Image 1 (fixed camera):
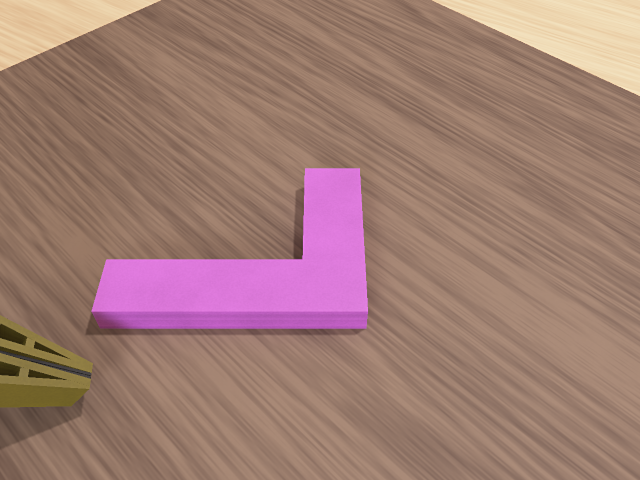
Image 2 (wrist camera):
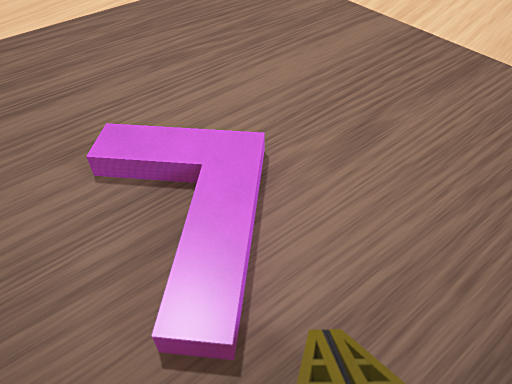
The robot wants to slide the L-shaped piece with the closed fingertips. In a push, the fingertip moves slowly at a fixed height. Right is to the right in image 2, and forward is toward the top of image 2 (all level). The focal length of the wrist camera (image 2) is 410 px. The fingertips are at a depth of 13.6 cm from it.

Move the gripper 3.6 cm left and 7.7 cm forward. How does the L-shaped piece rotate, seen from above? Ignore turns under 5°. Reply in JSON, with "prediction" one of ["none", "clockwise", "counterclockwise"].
{"prediction": "none"}
